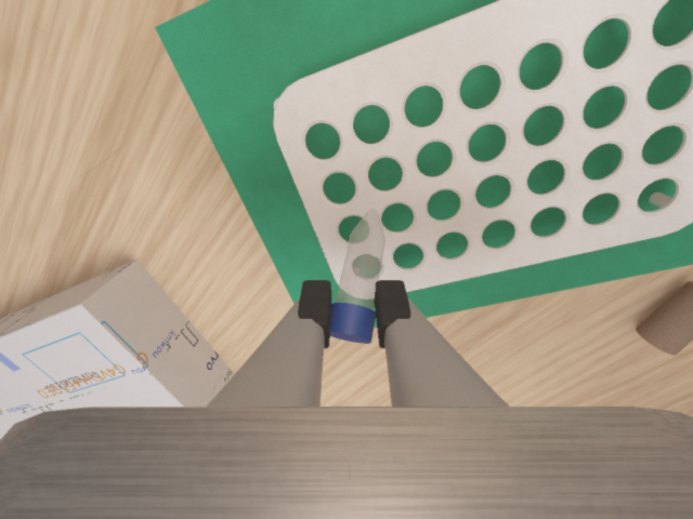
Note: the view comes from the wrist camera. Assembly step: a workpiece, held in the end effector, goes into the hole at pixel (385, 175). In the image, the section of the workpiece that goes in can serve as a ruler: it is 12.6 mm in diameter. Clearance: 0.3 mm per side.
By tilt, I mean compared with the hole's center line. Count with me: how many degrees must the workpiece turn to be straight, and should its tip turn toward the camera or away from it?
38 degrees, away from the camera.

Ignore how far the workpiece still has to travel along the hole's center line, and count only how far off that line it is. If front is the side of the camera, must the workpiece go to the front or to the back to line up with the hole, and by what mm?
To the front, 10.3 mm.

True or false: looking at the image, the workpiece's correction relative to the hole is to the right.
True

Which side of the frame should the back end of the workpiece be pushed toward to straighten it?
Right
